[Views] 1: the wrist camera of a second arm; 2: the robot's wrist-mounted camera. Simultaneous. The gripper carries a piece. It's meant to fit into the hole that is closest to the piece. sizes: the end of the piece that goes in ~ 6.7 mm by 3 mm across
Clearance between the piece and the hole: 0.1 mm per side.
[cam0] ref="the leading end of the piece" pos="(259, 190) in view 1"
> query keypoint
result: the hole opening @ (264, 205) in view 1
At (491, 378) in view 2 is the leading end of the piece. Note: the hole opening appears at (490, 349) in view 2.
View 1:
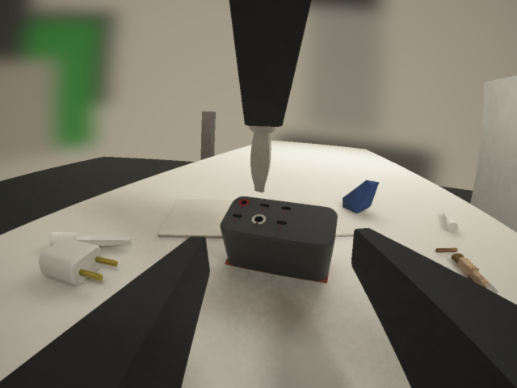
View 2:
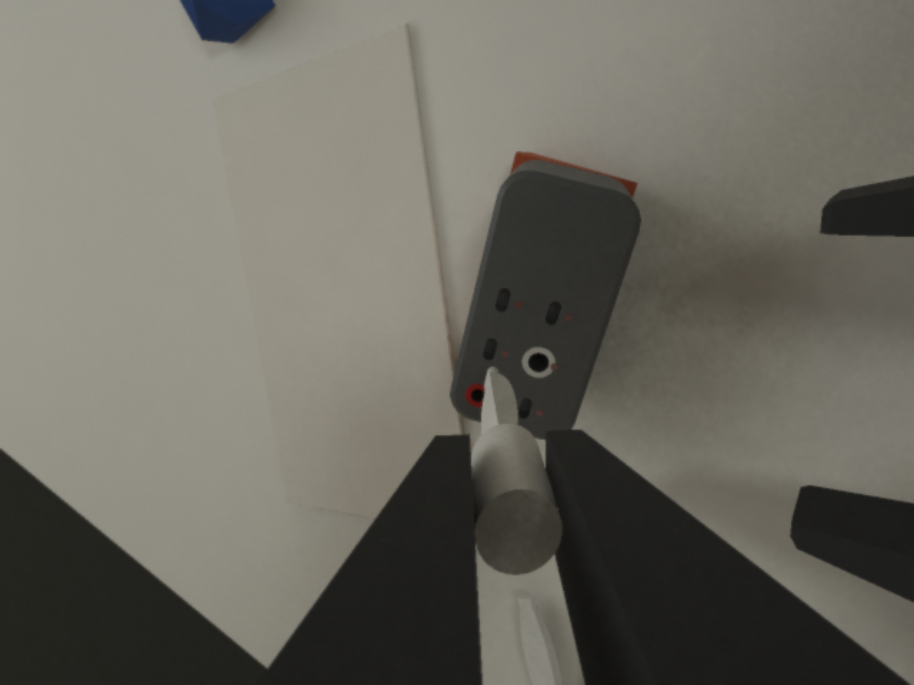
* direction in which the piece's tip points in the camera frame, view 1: [-0.03, 0.66, 0.75]
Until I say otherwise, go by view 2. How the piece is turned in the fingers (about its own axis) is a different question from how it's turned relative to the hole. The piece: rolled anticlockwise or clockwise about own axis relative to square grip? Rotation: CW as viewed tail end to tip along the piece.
clockwise
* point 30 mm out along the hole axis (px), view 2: (475, 394)
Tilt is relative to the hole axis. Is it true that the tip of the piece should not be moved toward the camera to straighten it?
No
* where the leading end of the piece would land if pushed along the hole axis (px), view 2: (497, 357)
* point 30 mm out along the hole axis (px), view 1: (261, 168)
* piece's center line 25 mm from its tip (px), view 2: (497, 412)
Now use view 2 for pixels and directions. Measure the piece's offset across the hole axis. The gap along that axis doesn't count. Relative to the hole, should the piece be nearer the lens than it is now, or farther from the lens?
Nearer
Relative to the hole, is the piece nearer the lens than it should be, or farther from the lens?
Farther
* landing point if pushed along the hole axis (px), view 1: (260, 207)
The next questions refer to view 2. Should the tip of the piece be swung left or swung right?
It should be swung right.
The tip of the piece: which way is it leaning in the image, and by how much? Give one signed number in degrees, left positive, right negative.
7.7°
